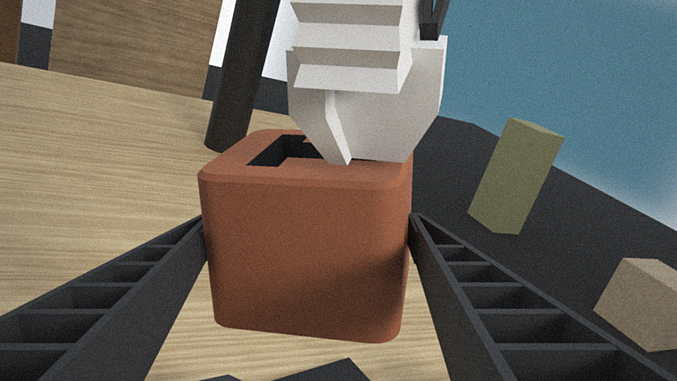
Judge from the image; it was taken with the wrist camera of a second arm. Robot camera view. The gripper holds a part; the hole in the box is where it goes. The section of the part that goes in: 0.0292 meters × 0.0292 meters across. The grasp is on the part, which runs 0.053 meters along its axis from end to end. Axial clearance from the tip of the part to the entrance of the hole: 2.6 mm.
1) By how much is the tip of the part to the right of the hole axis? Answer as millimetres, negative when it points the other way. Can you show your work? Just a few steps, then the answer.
Tip at (371, 152), hole at (321, 150)
Gap along the axis ≈ 2.6 mm
Pushed straight in, it lands at (371, 163)
Its miss has a component of 50.0 px to the right
Scale that way ≈ 4.1 px/mm
Offset = 50.0 / 4.1 = 12.2 mm
=> 12.2

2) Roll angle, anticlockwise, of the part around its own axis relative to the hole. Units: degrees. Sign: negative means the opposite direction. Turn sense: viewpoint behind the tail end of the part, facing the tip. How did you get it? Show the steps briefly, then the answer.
Across its tip, its midline runs from (337, 149) to (406, 156)
Matched to the hole, that would run from (336, 150) to (406, 155)
So it's rolled about 2° clockwise
=> -2

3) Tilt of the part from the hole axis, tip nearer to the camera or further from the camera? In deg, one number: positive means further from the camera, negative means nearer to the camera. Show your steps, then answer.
If it were straight, the part would be seen about 74° from end-on
It's seen about 67° from end-on
Its tail end leans 74 - 67 = 7° nearer to the camera, so its tip points further from the camera
=> 7

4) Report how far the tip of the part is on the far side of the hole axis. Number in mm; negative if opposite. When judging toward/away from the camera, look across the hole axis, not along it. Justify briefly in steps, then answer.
Tip at (371, 152), hole at (321, 150)
Gap along the axis ≈ 2.6 mm
Pushed straight in, it lands at (371, 163)
Its miss has a component of 13.8 px nearer to the camera
Scale that way ≈ 1.19 px/mm
Offset = 13.8 / 1.19 = 11.6 mm
=> -11.6
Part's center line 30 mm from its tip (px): (375, 17)
